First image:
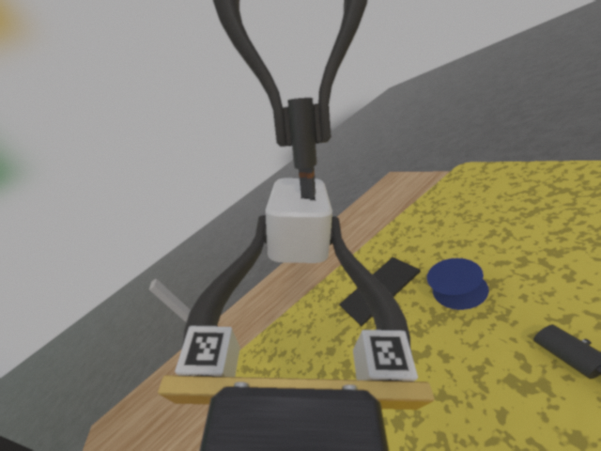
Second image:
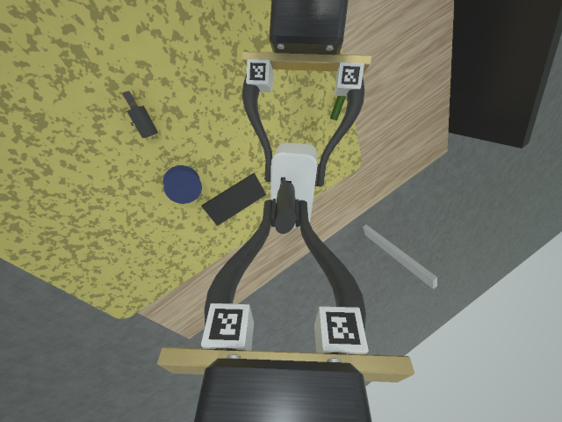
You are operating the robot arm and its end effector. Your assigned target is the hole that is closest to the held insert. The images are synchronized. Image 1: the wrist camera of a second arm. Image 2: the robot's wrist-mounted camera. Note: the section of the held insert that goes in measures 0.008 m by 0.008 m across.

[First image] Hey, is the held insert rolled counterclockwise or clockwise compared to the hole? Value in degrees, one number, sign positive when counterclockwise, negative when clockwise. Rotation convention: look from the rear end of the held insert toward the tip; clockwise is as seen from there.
-13
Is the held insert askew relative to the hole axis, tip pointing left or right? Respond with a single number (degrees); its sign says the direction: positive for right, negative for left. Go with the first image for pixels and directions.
+6
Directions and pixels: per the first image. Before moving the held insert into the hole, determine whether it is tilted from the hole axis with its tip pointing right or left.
Right
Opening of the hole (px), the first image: (308, 198)
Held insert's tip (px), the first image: (308, 197)
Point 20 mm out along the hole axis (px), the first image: (309, 163)
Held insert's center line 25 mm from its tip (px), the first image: (304, 152)
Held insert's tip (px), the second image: (285, 182)
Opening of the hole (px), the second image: (286, 182)
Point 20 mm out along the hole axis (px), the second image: (282, 194)
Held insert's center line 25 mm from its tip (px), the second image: (285, 199)
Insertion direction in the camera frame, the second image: [0.14, -0.52, 0.84]
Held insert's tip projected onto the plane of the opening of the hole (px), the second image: (286, 182)
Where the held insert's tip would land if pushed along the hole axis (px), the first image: (308, 198)
